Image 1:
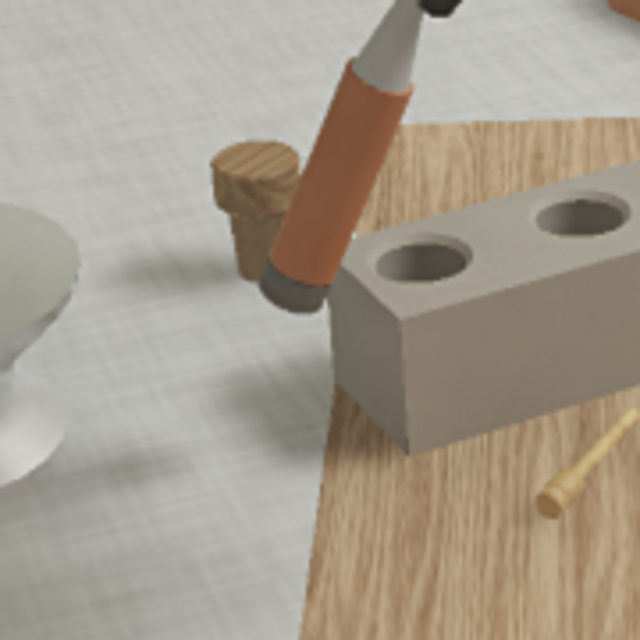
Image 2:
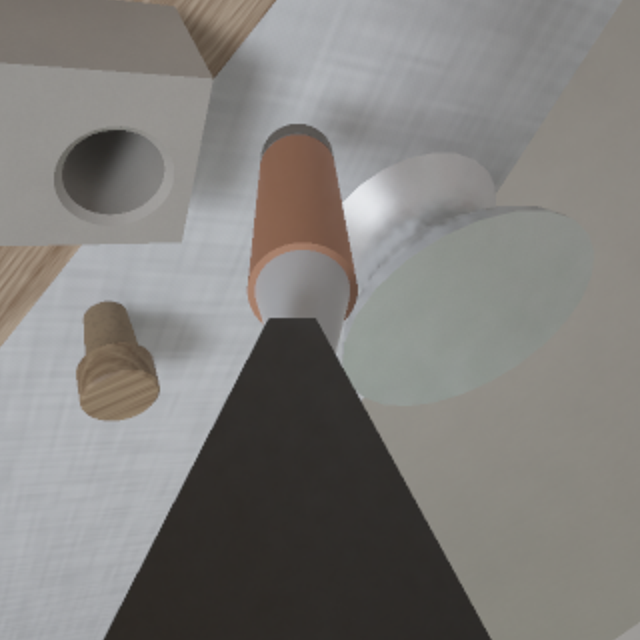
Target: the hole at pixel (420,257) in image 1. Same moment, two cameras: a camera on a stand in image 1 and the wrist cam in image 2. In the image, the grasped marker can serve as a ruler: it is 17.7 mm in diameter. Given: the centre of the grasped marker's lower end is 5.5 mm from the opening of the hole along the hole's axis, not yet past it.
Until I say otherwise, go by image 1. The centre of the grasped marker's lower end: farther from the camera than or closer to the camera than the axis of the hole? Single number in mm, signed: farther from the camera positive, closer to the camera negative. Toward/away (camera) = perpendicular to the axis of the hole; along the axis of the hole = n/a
-26.6
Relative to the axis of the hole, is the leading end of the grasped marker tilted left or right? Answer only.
left
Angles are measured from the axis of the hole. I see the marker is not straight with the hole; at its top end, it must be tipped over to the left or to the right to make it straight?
It must be tipped to the left.
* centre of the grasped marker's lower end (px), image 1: [289, 297]
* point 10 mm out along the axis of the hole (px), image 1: [418, 224]
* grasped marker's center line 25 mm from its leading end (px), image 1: [322, 215]
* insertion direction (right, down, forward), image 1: [0.05, 0.85, 0.53]
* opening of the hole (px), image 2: [115, 178]
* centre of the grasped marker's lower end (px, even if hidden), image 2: [296, 157]
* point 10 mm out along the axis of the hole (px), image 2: [122, 203]
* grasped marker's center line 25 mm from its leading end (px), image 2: [298, 196]
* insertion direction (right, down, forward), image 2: [-0.30, -0.65, 0.70]
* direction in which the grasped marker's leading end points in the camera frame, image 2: [0.04, -0.47, 0.88]
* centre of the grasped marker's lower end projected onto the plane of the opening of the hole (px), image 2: [289, 145]
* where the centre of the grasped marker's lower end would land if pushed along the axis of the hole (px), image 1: [290, 316]
